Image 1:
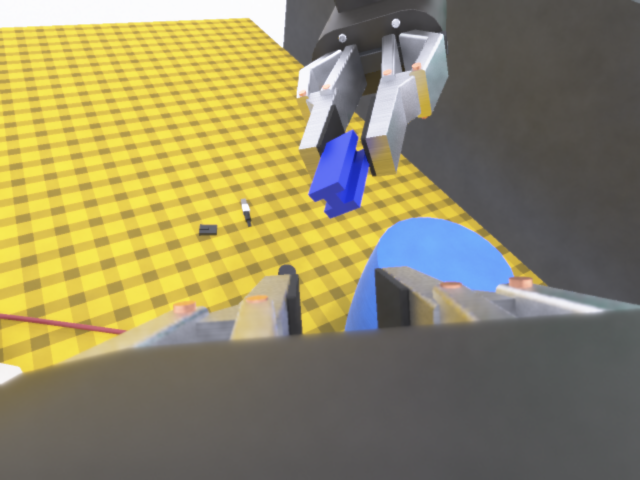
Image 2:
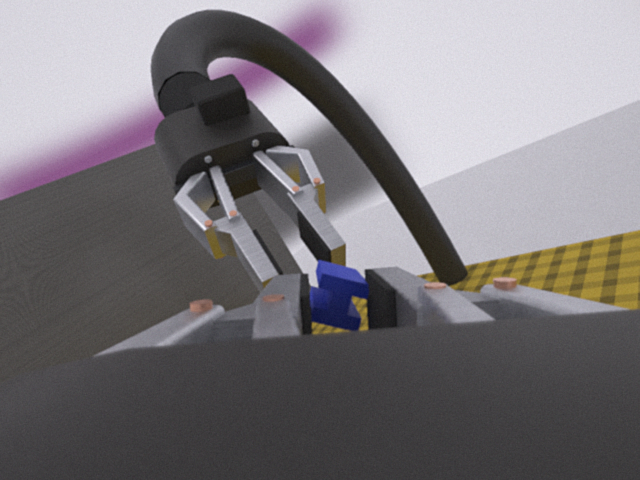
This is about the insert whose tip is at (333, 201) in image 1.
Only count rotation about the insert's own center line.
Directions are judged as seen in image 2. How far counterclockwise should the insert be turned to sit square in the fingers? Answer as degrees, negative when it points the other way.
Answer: +18
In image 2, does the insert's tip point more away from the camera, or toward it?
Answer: Away
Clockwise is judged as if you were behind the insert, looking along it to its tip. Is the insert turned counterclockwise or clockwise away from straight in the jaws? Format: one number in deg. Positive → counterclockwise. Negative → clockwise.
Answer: -18
